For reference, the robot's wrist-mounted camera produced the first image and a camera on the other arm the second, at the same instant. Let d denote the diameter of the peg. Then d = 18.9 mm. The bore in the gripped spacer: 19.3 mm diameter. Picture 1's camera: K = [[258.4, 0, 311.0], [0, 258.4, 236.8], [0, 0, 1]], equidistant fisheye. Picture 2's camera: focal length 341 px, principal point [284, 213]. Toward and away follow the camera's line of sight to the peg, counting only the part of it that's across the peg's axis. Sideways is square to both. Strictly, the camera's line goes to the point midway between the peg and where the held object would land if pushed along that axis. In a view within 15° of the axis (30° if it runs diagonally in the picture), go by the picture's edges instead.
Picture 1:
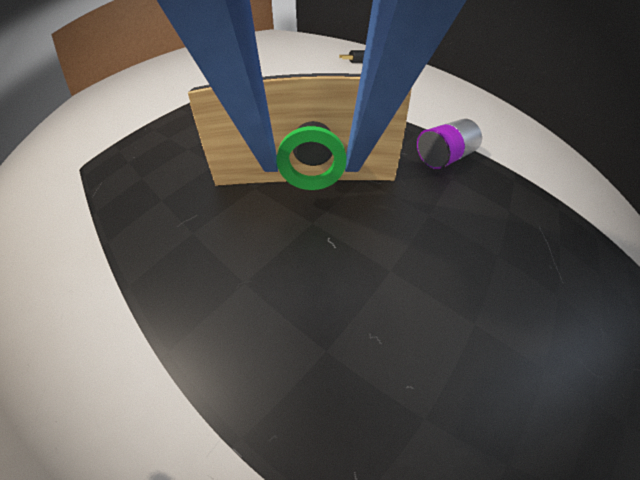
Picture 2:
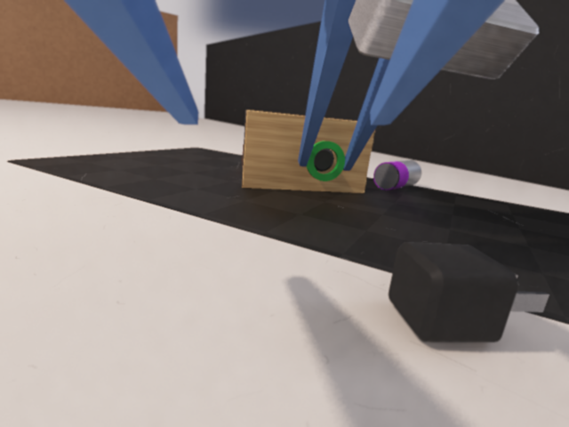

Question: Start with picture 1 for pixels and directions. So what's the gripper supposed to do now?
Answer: Swing the gripped spacer's rear end 3.2 deg to the far side, pivoting on its leading end. Move the gripped spacer 1 mm right. Then guide it straight on.
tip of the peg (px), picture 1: [313, 151]
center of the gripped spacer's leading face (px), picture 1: [311, 157]
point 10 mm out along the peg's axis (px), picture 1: [313, 163]
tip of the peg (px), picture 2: [323, 159]
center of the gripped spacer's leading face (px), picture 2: [324, 160]
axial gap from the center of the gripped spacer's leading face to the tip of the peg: 5 mm
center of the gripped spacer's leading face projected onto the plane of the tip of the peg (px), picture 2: [322, 159]
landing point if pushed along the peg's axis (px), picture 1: [311, 151]
